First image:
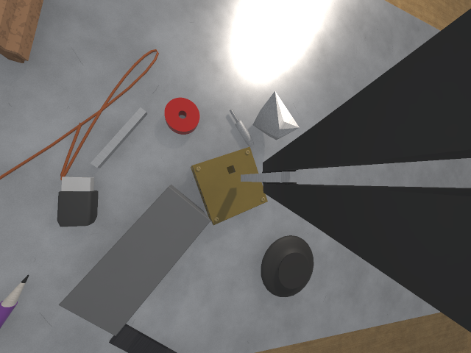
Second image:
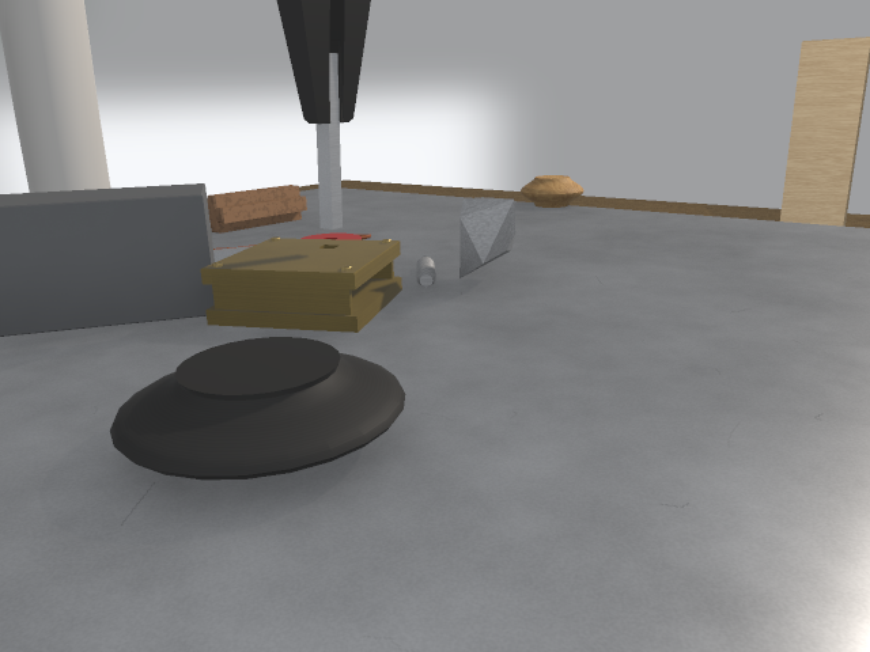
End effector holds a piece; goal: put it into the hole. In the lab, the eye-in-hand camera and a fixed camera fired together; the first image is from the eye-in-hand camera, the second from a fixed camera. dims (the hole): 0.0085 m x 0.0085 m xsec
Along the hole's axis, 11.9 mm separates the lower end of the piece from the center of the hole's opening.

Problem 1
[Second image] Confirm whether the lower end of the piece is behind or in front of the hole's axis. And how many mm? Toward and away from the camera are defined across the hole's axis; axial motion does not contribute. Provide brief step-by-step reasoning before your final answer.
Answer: The second image: tip at x=331, y=227, hole at x=329, y=246
The first image: tip at x=243, y=178, hole at x=231, y=169
Let g be the gap along the axis, d the offset away from the second image's camera, and s the offset to the right in the second image
s ≈ 1.8 mm
In the second image it looks 8.9 mm out along the axis: 0.98 g + 0.19 d = 8.9
In the first image it looks 11.5 mm across the axis (down is positive): -0.85 d - 0.52 s = 11.5
Solving: g = 11.9 mm, d = -14.6 mm
Final answer: 14.6 mm in front
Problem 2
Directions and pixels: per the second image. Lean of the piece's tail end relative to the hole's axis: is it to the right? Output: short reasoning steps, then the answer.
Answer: Tip at x=331, y=227
30 mm back along its center line: x=329, y=163
If it were straight, that would be at x=326, y=163
The difference has a component of 2.3 px to the right
At about 2.19 px/mm, that's 2.3 / 2.19 = 1.1 mm
Its tail end leans asin(1.1 / 30) = 2° that way, so its tip points to the left
Final answer: Yes
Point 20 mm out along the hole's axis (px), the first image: x=236, y=168
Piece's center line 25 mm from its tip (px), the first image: x=253, y=177
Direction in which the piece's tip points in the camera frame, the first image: [-0.34, 0.02, 0.94]
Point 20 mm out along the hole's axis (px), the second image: x=326, y=206
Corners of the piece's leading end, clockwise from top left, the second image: x=320, y=228, x=330, y=225, x=342, y=227, x=332, y=229
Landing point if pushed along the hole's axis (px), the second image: x=333, y=252
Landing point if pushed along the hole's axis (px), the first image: x=240, y=178
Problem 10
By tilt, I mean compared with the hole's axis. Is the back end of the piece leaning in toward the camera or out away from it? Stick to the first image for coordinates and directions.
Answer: away
